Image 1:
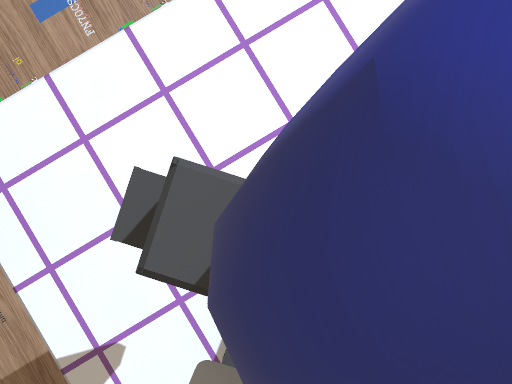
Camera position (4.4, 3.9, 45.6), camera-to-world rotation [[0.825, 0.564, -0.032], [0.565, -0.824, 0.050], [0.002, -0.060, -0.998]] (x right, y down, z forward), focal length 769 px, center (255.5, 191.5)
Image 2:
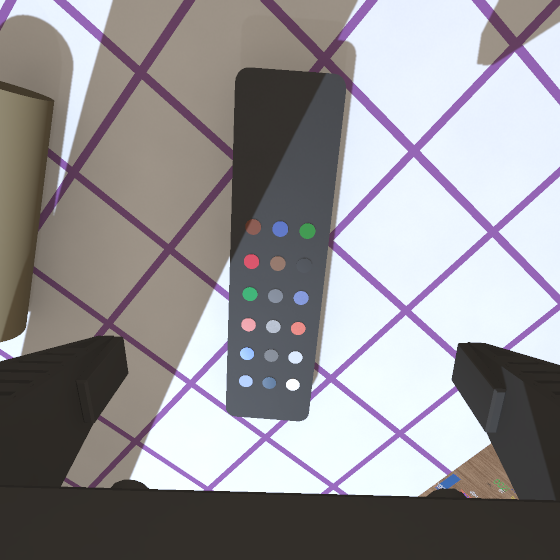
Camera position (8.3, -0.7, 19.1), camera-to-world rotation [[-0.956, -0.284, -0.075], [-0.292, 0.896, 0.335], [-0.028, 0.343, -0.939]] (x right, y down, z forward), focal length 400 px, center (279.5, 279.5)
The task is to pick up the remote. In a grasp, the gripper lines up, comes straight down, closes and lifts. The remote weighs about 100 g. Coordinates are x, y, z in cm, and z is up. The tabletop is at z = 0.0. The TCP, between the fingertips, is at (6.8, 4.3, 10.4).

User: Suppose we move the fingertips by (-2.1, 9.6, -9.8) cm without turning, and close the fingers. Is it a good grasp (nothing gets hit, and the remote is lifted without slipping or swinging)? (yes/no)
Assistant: no

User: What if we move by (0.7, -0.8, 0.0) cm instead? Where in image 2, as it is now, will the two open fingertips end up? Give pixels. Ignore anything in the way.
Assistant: (105, 320) and (442, 326)

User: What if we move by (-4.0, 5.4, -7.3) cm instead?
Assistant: (249, 393) and (422, 396)

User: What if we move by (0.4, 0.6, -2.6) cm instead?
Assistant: (143, 326) and (403, 330)

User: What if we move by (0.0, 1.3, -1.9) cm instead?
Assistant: (144, 357) and (410, 362)

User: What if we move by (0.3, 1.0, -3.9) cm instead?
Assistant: (157, 319) and (391, 323)

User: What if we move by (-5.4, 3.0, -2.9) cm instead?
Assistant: (294, 424) and (527, 429)
